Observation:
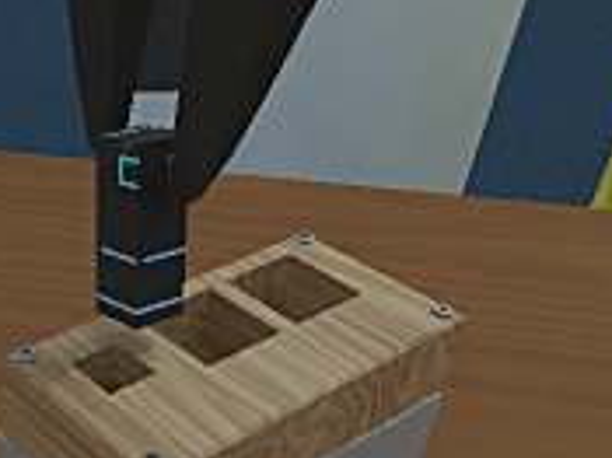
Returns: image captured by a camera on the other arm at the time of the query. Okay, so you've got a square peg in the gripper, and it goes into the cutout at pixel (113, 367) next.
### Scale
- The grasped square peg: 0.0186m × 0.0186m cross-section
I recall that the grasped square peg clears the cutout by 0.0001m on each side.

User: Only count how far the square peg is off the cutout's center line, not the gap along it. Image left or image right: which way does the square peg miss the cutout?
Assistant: Image right
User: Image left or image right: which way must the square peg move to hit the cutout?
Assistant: Image left
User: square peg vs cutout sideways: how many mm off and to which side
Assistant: 6.3 mm, right
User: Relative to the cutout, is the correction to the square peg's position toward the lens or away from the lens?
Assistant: Toward the lens
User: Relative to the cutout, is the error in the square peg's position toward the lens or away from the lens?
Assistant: Away from the lens
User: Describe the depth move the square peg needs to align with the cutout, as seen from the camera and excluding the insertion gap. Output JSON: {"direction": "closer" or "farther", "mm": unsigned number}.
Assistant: {"direction": "closer", "mm": 15.4}
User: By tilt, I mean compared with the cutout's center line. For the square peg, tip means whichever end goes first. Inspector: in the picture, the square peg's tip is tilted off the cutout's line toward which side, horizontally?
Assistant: Right
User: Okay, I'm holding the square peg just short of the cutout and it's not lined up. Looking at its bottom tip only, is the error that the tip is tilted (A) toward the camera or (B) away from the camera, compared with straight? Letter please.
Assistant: A
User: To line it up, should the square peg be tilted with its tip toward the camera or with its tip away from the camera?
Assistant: Tilt it 12° with its tip away from the camera.
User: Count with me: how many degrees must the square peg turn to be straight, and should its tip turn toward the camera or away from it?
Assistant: 12 degrees, away from the camera.
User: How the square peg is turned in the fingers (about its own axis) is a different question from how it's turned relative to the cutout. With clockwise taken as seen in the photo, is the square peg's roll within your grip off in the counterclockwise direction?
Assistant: No
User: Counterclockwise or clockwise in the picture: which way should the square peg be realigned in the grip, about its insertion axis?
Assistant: counterclockwise
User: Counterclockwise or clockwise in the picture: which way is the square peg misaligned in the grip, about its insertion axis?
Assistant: clockwise
